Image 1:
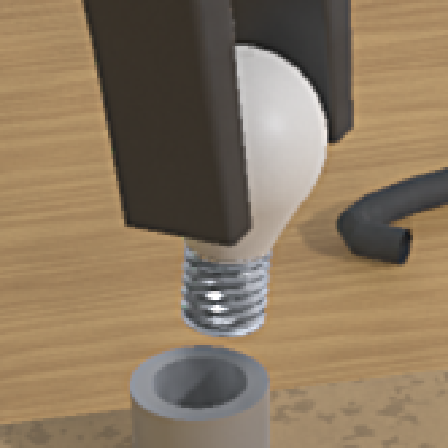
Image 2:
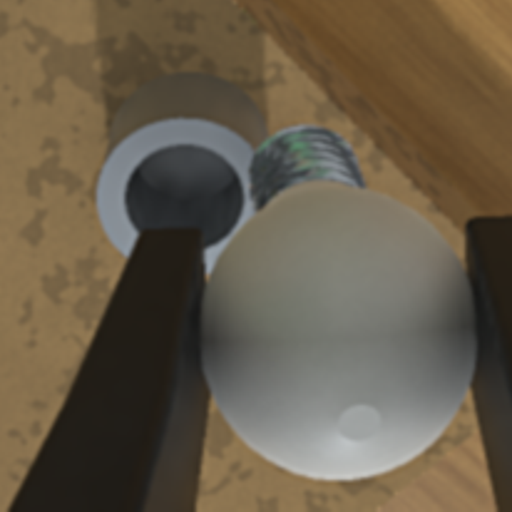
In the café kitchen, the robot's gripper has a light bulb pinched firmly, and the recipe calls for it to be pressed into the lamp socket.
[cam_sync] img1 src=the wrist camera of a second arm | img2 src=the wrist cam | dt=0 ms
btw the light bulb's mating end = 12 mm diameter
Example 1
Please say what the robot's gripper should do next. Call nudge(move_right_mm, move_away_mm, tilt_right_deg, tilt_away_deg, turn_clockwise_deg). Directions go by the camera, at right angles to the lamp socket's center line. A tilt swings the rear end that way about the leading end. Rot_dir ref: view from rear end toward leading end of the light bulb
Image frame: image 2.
nudge(-12.5, 4.1, -4, -3, 0)

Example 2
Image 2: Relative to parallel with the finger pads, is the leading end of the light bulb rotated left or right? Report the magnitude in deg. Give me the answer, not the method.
left, 7 deg
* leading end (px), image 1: (222, 318)
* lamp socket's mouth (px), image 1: (199, 382)
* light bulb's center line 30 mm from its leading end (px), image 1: (236, 113)
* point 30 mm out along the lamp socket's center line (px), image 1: (191, 176)
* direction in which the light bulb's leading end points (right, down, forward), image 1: [-0.05, 0.82, 0.57]
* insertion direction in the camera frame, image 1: [0.03, 0.80, 0.59]
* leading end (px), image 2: (302, 171)
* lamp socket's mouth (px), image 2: (184, 199)
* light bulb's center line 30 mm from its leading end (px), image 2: (344, 355)
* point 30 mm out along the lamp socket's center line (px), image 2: (169, 369)
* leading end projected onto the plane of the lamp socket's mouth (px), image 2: (301, 162)
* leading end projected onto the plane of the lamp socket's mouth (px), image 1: (222, 332)

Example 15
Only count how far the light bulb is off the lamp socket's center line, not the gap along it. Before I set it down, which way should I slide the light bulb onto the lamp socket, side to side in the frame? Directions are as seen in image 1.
Left

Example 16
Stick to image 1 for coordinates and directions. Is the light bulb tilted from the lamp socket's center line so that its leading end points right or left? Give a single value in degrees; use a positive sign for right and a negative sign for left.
-5
